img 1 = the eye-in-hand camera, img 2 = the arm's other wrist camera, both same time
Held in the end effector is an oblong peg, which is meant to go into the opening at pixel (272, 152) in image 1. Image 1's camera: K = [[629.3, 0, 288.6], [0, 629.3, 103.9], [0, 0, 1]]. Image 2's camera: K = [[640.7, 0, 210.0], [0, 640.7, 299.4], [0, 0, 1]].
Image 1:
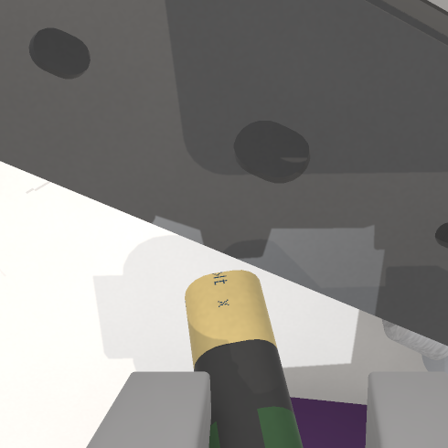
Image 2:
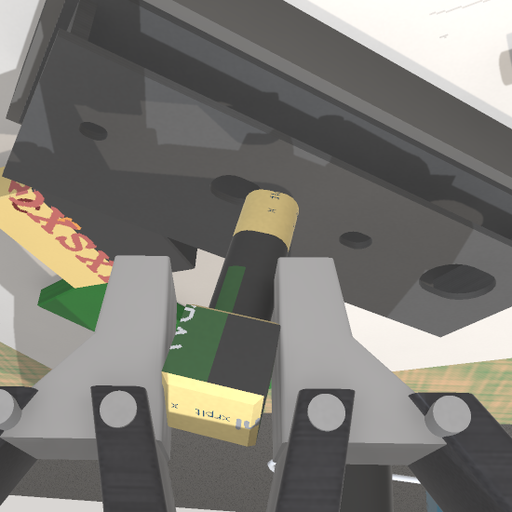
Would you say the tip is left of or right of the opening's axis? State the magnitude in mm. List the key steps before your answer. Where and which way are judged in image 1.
Tip at (223, 291), opening at (272, 152)
Gap along the axis ≈ 12.7 mm
Pushed straight in, it lands at (225, 235)
Its miss has a component of 49.7 px left
Scale that way ≈ 7.22 px/mm
Offset = 49.7 / 7.22 = 6.9 mm
Answer: Left, 6.9 mm
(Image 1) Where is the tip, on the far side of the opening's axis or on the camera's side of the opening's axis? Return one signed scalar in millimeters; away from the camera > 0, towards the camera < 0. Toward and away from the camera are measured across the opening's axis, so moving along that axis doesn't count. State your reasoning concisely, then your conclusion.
Image 1: tip at (223, 291), opening at (272, 152)
Image 2: tip at (271, 206), opening at (236, 190)
Let g be the gap along the axis, d the offset away from image 1's camera, and s the offset to the right in image 1
s ≈ -6.9 mm
In image 1 it looks 16.3 mm out along the axis: 0.43 g + 0.9 d + 0.08 s = 16.3
In image 2 it looks 2.2 mm out along the axis: 0.79 g - 0.61 d + 0.03 s = 2.2
Solving: g = 12.8 mm, d = 12.6 mm
Answer: 12.6
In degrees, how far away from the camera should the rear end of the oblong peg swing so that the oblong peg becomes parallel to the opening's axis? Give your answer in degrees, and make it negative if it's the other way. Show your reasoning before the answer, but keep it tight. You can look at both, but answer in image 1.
If it were straight, the oblong peg would be seen about 37° from end-on
It's seen about 49° from end-on
Its rear end leans 49 - 37 = 12° away from the camera, so its tip points towards the camera
Answer: -12
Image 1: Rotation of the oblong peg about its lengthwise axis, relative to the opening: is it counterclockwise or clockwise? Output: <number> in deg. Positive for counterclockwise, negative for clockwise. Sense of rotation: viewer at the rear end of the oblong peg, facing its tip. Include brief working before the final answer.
Across its tip, its midline runs from (185, 298) to (260, 285)
Matched to the opening, that would run from (189, 284) to (255, 298)
So it's rolled about 29° counterclockwise
Answer: 29
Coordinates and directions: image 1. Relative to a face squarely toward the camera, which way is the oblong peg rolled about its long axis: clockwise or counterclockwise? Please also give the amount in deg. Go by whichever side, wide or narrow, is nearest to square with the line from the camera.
Clockwise, 6°
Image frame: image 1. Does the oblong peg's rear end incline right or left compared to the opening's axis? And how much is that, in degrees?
Right, 9°
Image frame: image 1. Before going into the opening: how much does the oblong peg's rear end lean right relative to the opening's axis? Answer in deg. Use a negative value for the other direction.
9
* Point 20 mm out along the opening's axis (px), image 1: (281, 232)
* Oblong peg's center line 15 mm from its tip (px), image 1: (244, 402)
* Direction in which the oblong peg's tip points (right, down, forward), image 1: [-0.23, -0.52, 0.82]
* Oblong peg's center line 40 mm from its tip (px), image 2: (212, 403)
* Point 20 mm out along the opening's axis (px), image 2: (227, 277)
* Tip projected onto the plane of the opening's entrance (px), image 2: (275, 149)
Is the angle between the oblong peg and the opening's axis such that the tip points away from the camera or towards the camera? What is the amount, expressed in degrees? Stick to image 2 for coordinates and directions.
Away, 12°
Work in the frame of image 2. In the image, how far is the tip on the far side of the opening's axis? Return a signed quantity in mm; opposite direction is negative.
-12.8
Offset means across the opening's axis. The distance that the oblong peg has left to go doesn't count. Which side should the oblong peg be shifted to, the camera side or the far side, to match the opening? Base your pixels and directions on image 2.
The far side, 12.8 mm.
